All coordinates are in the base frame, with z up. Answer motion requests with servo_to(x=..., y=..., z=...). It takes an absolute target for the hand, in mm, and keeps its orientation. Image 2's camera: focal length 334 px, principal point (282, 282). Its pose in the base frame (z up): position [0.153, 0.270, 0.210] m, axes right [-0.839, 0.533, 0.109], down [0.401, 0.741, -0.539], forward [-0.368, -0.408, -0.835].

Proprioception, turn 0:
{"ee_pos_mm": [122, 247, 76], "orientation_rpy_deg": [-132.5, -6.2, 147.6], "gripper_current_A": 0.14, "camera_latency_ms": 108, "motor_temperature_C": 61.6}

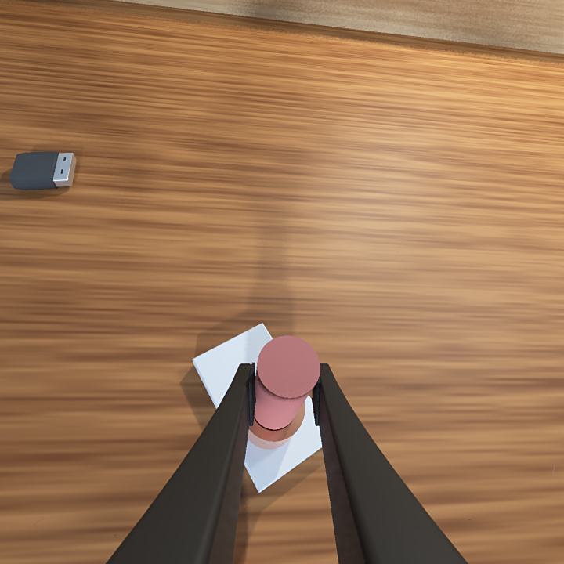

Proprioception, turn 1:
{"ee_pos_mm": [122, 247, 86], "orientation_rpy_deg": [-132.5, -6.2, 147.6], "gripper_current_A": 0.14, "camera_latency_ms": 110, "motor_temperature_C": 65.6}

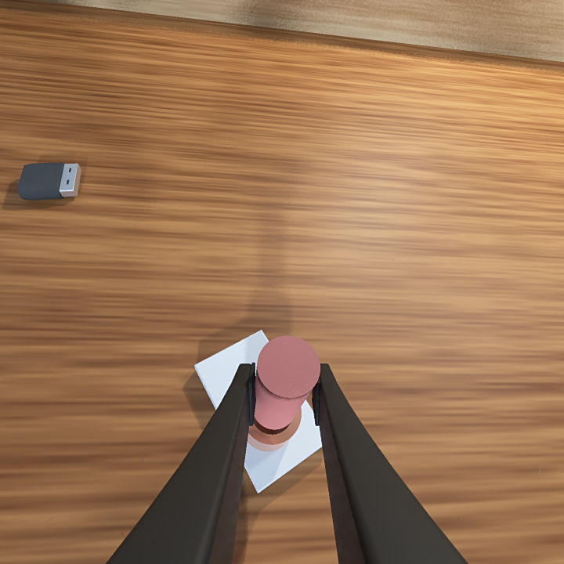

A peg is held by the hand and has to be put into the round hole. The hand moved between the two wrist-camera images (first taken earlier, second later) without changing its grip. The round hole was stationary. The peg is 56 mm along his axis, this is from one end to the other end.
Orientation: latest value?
[-132.5, -6.2, 147.6]
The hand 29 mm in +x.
servo_to(x=151, y=247, z=86)
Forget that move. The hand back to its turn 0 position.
servo_to(x=122, y=247, z=76)
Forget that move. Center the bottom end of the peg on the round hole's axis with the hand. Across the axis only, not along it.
servo_to(x=122, y=247, z=86)
